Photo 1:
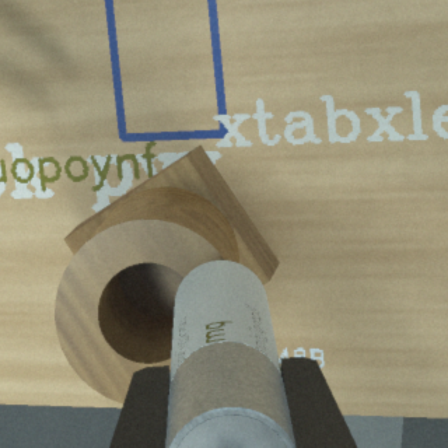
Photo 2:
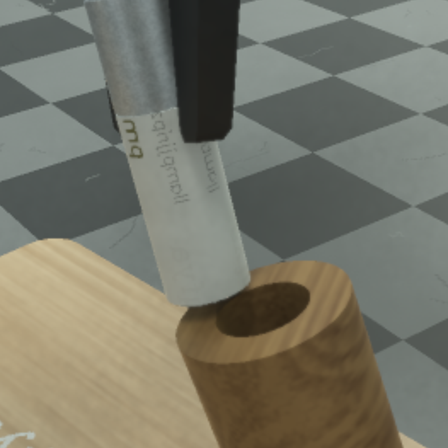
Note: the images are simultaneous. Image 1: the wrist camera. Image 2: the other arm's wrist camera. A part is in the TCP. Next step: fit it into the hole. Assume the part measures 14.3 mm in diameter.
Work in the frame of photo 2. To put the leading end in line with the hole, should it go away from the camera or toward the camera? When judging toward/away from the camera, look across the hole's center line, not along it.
Toward
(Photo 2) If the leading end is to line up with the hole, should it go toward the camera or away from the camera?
Toward
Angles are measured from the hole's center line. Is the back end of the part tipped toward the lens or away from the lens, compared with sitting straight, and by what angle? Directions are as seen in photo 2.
Away from the lens, 5°
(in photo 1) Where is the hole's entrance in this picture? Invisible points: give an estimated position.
(147, 313)
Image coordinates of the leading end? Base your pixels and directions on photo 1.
(221, 304)
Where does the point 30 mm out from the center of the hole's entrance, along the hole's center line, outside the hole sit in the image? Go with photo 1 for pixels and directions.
(128, 369)
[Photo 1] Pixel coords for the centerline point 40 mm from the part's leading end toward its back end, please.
(229, 428)
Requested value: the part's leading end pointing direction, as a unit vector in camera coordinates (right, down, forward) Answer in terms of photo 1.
[-0.01, -0.10, 0.99]
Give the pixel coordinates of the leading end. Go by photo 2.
(209, 289)
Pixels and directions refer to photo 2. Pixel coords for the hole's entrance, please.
(262, 308)
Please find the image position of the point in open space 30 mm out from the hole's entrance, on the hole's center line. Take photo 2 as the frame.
(201, 138)
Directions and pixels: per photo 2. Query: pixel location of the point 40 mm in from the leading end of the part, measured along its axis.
(146, 52)
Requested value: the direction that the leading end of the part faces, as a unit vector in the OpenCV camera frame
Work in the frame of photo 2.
[0.22, 0.92, 0.33]
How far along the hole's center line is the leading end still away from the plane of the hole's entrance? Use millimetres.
2.0 mm
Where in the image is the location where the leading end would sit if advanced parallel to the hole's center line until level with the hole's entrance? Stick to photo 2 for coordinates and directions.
(212, 299)
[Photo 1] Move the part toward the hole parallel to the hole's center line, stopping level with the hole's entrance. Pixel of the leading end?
(221, 301)
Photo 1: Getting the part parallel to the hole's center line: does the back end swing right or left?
Left
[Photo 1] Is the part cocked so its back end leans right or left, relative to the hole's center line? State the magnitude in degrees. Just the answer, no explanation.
Right, 2°
